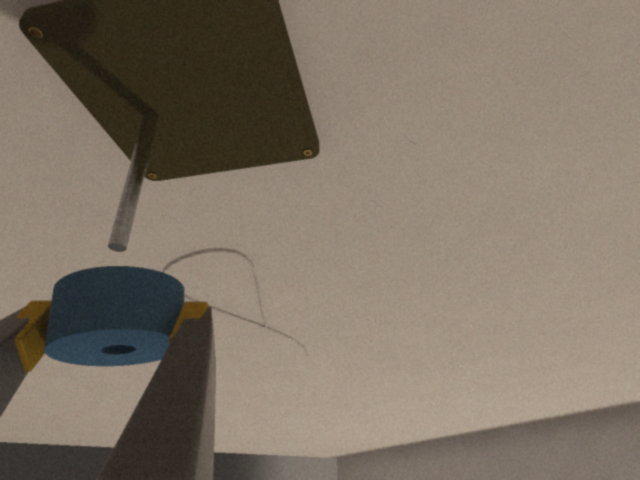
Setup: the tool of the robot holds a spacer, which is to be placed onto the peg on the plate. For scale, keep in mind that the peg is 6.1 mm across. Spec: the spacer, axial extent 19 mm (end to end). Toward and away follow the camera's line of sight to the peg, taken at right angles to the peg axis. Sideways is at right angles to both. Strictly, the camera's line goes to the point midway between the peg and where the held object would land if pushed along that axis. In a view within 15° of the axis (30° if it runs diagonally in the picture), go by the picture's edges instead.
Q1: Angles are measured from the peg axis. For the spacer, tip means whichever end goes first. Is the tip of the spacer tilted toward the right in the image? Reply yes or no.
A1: no

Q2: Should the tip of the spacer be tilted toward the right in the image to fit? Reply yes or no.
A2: yes

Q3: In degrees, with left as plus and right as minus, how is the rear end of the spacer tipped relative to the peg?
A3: -8°

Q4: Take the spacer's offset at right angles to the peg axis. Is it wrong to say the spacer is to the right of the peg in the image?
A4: No

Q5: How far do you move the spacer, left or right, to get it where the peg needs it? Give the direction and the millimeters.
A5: 4.8 mm left

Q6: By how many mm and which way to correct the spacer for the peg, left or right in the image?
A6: 4.8 mm left

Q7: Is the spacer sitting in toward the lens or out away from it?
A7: in

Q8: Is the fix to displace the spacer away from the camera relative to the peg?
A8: Yes
